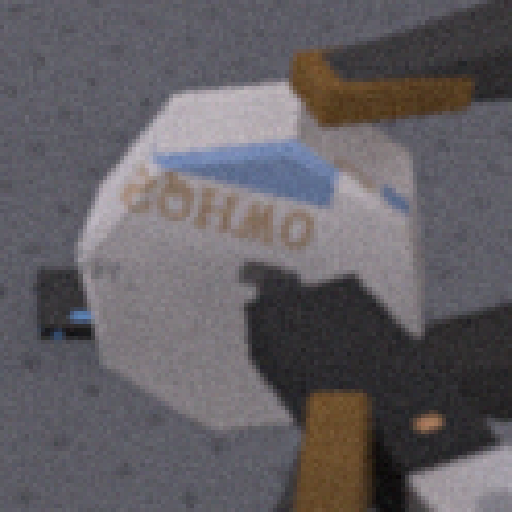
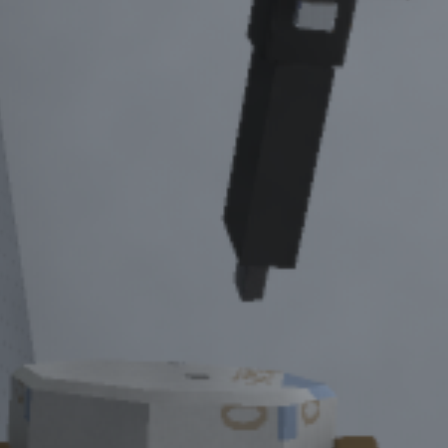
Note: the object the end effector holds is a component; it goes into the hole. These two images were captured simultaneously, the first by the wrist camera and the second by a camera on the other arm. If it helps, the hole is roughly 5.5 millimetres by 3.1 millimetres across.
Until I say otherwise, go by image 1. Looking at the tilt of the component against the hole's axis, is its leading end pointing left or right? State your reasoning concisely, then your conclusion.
Leading end at (276, 286)
30 mm back along its center line: (409, 444)
If it were straight, that would be at (243, 476)
The difference has a component of 159.0 px right
At about 11.83 px/mm, that's 159.0 / 11.83 = 13.4 mm
Its rear end leans asin(13.4 / 30) = 27° that way, so its leading end points left
Final answer: left

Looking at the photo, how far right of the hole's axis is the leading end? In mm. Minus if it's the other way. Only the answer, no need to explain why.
+1.6

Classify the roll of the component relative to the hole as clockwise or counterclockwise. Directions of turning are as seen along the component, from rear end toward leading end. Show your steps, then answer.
Across its leading end, its midline runs from (253, 292) to (300, 279)
Matched to the hole, that would run from (253, 285) to (299, 286)
So it's rolled about 16° counterclockwise
Final answer: counterclockwise

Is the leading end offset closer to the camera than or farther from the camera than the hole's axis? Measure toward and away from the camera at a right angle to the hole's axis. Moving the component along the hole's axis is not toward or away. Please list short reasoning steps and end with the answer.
Image 1: leading end at (276, 286), hole at (262, 276)
Image 2: leading end at (248, 291), hole at (196, 376)
Let g be the gap along the axis, d the offset away from image 1's camera, and s the offset to the right in image 1
s ≈ 1.6 mm
In image 1 it looks 0.7 mm out along the axis: 0.53 g + 0.85 d - 0.01 s = 0.7
In image 2 it looks 10.1 mm out along the axis: 1.0 g - 0.09 s = 10.1
Solving: g = 10.2 mm, d = -5.5 mm
Final answer: closer

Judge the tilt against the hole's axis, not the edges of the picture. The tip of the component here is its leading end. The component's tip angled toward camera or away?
away

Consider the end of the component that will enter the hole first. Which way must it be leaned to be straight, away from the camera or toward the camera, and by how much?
Toward the camera, 7°

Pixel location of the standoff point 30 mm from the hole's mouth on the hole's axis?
(229, 450)

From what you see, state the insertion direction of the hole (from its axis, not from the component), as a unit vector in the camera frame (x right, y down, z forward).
[0.00, -0.38, 0.92]

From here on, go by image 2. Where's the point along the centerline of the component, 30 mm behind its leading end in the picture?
(294, 45)

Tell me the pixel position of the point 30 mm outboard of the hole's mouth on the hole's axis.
(209, 121)

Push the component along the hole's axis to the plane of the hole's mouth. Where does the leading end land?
(244, 380)

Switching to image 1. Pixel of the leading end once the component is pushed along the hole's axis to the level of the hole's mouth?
(285, 234)

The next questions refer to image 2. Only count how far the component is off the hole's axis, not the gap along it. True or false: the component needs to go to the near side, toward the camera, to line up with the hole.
False

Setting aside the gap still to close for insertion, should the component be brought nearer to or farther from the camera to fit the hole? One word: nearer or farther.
farther
